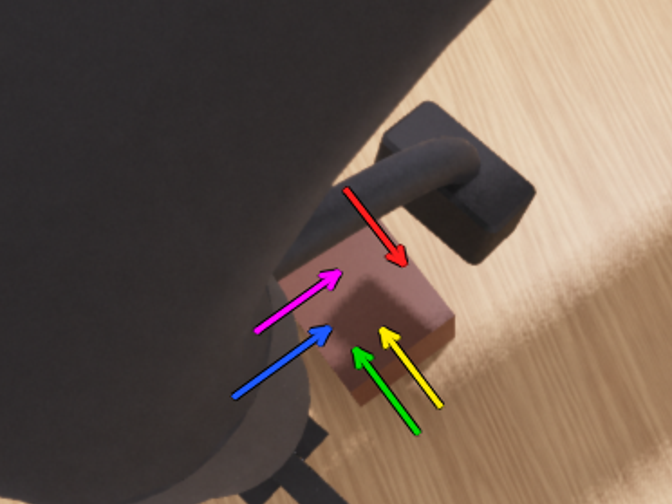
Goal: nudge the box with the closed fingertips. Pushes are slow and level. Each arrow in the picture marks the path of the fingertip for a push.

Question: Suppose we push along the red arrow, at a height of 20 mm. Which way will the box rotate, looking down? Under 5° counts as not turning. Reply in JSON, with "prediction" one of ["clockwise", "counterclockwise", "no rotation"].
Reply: {"prediction": "clockwise"}
